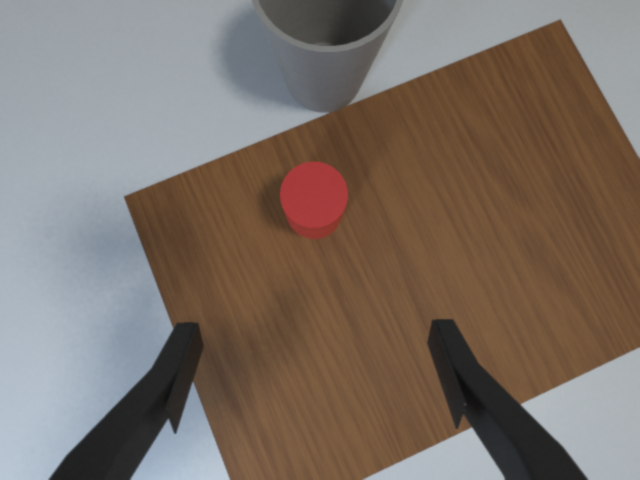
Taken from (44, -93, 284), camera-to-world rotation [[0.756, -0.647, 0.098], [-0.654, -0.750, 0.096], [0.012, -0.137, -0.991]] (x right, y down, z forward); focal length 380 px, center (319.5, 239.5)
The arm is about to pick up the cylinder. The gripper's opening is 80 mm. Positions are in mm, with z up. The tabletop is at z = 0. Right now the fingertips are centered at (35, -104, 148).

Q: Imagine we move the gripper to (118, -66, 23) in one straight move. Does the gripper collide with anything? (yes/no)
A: yes

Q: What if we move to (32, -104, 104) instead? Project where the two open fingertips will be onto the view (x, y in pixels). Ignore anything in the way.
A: (225, 327) and (397, 325)

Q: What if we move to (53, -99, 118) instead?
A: (247, 288) and (431, 286)

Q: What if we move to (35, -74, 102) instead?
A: (190, 274) and (357, 272)
